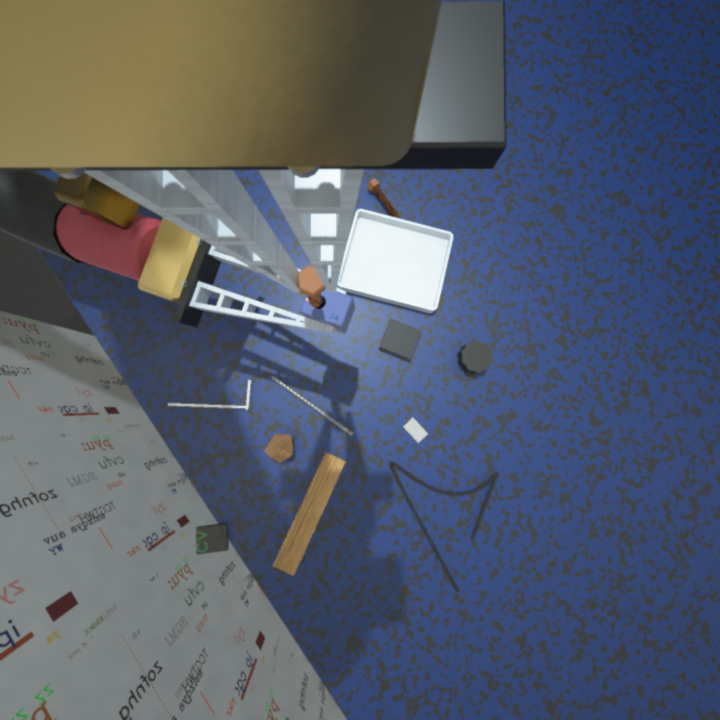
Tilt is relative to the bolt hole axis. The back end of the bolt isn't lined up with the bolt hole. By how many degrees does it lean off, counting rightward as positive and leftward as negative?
+7°
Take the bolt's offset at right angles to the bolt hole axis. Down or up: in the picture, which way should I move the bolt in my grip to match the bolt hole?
up
